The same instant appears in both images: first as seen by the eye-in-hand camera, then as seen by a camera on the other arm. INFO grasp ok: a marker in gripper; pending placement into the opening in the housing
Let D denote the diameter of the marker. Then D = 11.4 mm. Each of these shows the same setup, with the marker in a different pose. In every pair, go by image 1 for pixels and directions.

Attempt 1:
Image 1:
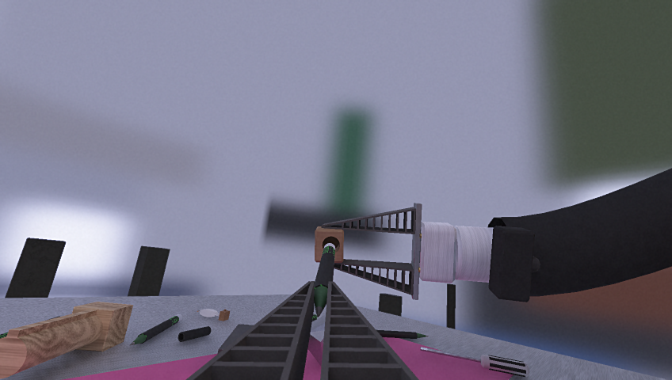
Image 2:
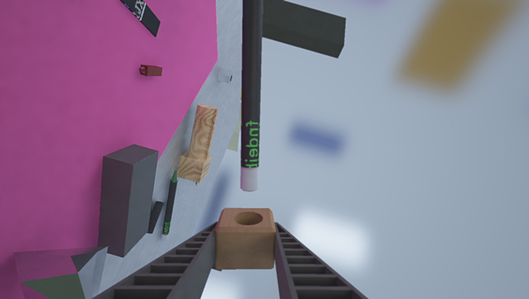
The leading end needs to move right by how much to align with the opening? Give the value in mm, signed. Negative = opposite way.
1.0
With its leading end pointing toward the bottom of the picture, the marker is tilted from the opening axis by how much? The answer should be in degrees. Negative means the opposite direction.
0
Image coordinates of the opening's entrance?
(331, 245)
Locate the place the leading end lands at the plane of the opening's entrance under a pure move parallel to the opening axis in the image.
(330, 244)

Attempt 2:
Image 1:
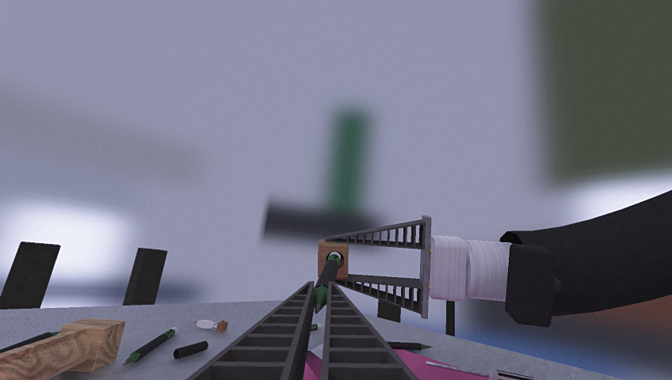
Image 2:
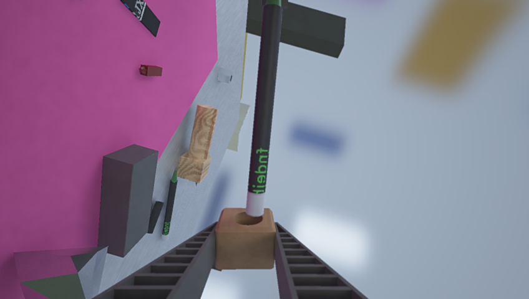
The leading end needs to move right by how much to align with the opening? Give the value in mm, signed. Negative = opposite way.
0.3
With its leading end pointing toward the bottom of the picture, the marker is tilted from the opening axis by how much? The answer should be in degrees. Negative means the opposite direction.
4
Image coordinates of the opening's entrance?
(335, 260)
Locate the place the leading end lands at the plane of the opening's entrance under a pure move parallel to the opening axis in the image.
(334, 256)

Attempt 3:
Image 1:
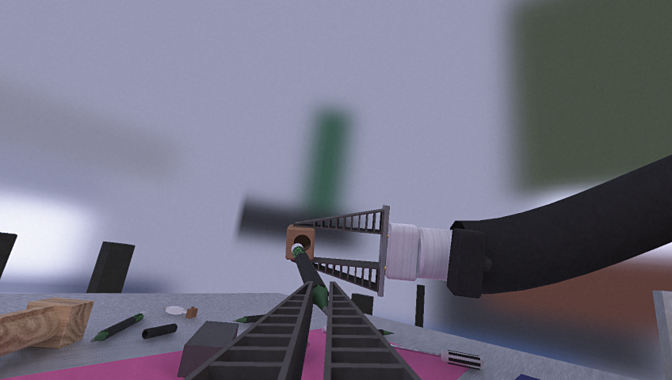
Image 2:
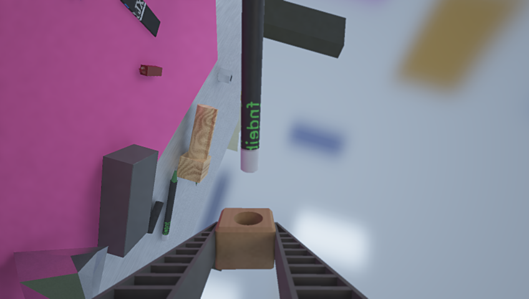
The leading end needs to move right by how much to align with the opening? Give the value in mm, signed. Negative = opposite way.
3.6
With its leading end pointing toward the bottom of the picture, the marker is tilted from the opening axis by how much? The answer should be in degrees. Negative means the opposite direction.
0
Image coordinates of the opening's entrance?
(302, 243)
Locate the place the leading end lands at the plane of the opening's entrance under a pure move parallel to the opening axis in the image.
(298, 243)

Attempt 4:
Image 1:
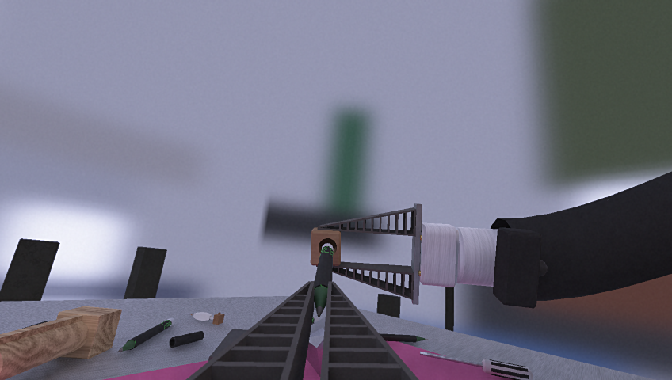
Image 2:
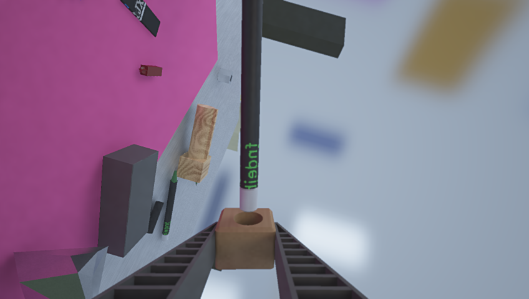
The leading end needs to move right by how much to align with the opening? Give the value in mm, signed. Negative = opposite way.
0.0
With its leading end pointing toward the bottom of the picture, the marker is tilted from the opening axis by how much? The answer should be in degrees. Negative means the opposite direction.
0
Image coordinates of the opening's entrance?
(327, 247)
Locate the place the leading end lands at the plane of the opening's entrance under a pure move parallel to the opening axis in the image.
(327, 247)

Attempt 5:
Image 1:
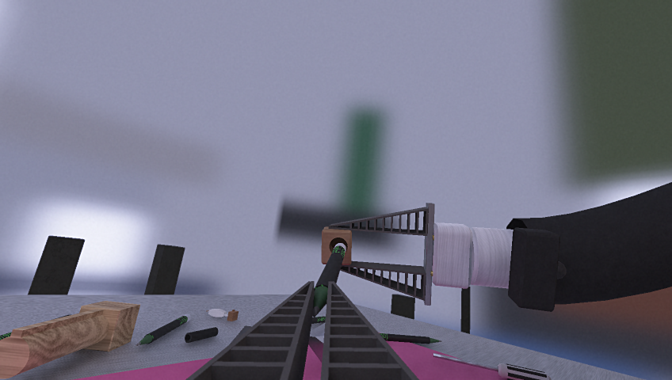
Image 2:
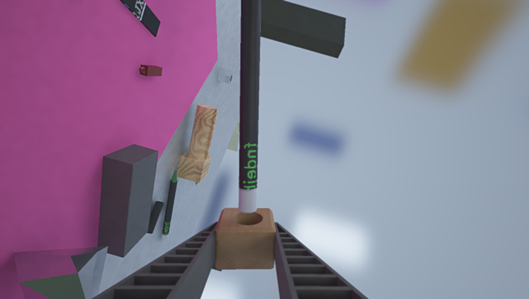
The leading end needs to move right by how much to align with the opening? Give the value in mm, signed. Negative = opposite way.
-2.1
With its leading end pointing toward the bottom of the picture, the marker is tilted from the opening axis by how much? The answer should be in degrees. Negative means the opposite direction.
0
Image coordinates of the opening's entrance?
(338, 246)
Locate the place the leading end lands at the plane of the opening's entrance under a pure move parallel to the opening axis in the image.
(340, 247)

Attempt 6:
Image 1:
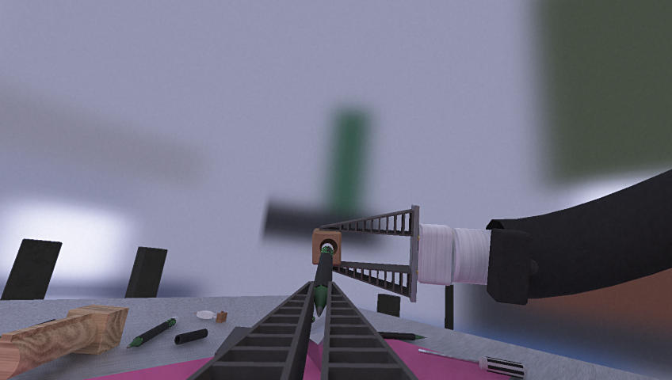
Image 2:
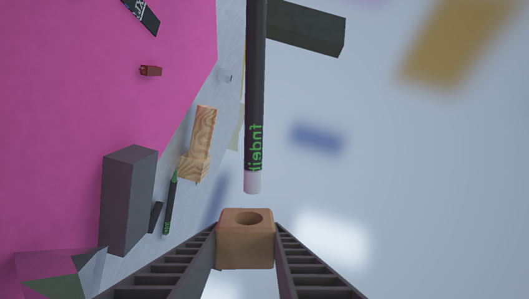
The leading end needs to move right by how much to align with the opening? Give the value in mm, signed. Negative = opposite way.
0.8
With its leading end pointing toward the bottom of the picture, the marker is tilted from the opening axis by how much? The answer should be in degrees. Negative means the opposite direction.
0
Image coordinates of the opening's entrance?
(328, 247)
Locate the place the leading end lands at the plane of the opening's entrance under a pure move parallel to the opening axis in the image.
(327, 245)
